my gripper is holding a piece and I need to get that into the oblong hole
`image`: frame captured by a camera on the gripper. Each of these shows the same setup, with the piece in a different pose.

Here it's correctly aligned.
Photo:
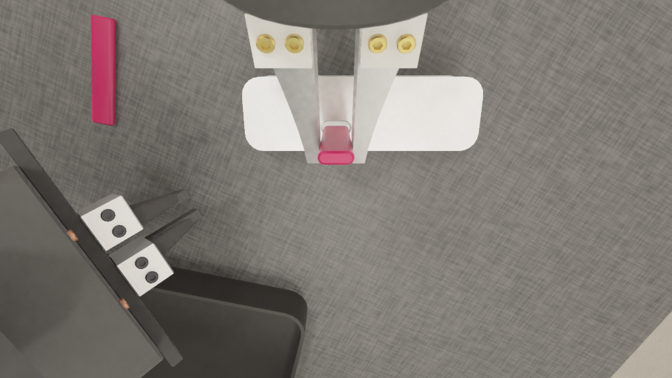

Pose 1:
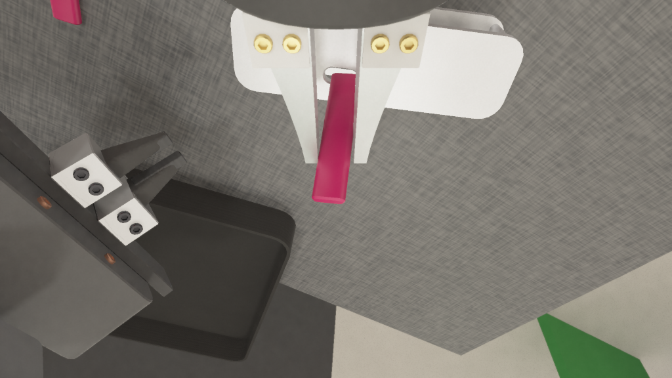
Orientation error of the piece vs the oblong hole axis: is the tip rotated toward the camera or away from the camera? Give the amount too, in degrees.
toward, 27 degrees

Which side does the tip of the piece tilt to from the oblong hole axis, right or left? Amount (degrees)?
right, 1 degree

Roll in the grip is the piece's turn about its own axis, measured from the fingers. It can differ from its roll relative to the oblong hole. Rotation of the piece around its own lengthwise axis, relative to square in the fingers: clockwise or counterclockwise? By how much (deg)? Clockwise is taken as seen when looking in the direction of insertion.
counterclockwise, 3 degrees
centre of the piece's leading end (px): [346, 75]
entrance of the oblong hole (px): [340, 76]
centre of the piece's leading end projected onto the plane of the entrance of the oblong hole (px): [346, 74]
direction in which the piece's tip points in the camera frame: [0.13, -0.92, 0.38]

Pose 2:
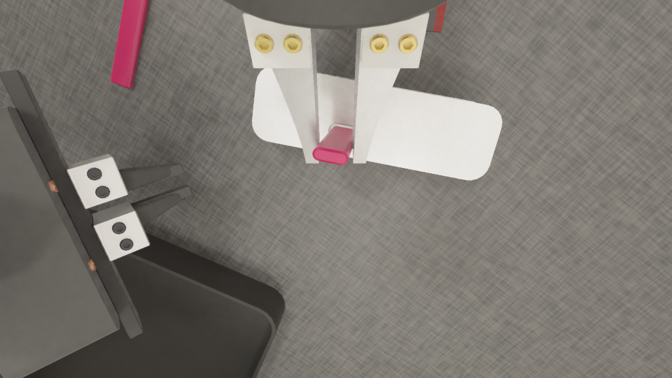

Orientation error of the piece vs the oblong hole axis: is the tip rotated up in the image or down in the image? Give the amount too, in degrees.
0 degrees

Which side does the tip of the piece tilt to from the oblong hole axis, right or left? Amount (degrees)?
0 degrees

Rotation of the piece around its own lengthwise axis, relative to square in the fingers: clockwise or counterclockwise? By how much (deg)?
clockwise, 10 degrees
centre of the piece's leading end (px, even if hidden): [344, 132]
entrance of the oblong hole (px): [343, 132]
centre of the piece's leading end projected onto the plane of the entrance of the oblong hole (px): [344, 131]
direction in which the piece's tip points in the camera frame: [0.10, -0.29, 0.95]

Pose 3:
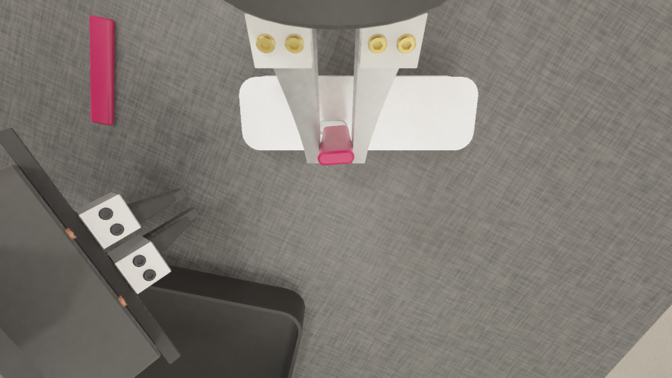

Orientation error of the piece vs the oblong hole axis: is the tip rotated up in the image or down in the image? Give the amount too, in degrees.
0 degrees

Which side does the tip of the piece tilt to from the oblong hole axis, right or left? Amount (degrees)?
0 degrees

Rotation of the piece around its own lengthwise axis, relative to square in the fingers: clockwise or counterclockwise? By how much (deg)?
counterclockwise, 5 degrees
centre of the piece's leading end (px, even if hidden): [335, 130]
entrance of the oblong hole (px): [332, 127]
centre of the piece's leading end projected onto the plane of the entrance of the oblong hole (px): [335, 127]
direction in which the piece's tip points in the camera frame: [0.00, -0.32, 0.95]

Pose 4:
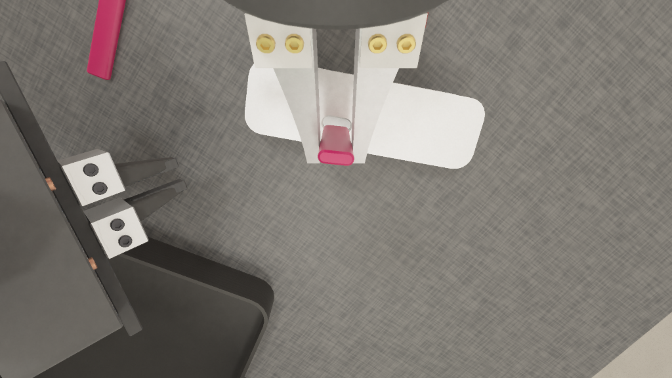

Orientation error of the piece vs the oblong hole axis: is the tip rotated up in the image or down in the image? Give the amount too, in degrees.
0 degrees

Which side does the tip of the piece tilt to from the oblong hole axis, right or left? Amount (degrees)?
0 degrees

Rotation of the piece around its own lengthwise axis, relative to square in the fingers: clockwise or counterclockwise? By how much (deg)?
clockwise, 6 degrees
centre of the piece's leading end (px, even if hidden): [336, 130]
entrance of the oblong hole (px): [336, 124]
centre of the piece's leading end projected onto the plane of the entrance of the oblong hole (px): [336, 128]
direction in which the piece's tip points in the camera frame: [0.00, -0.32, 0.95]

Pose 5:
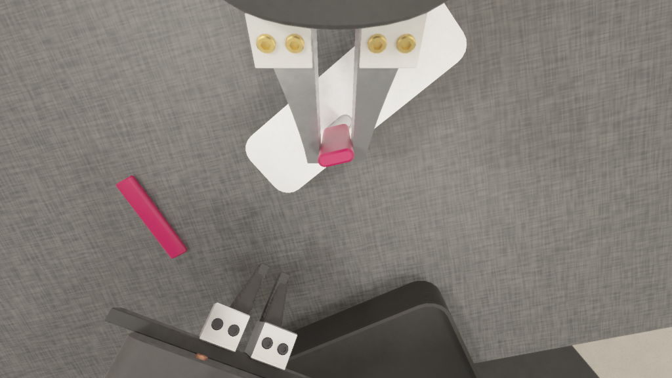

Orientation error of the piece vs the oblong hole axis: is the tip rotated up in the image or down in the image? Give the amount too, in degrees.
0 degrees

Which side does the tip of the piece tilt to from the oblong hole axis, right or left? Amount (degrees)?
0 degrees

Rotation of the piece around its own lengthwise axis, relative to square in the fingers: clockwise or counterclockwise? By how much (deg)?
counterclockwise, 13 degrees
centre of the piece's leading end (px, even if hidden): [336, 130]
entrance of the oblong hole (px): [339, 127]
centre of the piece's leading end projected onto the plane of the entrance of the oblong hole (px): [336, 128]
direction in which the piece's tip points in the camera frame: [0.00, -0.32, 0.95]
